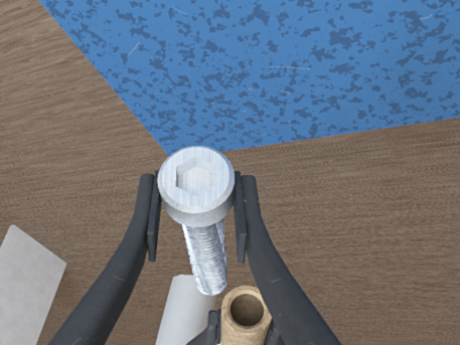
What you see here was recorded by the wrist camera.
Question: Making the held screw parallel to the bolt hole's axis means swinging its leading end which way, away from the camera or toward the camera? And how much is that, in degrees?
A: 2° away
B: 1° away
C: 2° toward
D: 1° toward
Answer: C

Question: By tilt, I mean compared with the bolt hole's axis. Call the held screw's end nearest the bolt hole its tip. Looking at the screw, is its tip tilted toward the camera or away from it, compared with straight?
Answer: away

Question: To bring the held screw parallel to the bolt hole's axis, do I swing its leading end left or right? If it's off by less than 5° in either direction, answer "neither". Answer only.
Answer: neither

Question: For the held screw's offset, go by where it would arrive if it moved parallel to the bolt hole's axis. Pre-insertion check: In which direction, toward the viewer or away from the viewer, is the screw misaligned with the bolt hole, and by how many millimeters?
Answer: Away from the viewer, 5.9 mm

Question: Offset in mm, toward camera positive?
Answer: -5.9 mm

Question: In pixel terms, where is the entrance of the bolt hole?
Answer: (247, 309)

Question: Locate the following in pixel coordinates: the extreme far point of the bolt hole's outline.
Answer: (247, 292)

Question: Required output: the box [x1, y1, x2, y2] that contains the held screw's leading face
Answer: [196, 265, 227, 295]

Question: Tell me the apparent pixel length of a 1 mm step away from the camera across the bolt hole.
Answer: 2.6

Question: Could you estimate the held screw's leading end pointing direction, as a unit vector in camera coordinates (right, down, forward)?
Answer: [0.10, 0.45, 0.89]

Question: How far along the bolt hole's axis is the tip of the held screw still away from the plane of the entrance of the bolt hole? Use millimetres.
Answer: 11.9 mm

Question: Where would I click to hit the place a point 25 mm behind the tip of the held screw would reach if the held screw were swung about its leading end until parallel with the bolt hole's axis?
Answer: (210, 253)

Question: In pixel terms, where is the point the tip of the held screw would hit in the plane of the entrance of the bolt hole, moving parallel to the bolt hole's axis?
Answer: (211, 291)

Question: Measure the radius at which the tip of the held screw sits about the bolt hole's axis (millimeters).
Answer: 15.1

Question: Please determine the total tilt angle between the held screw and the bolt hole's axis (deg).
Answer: 3
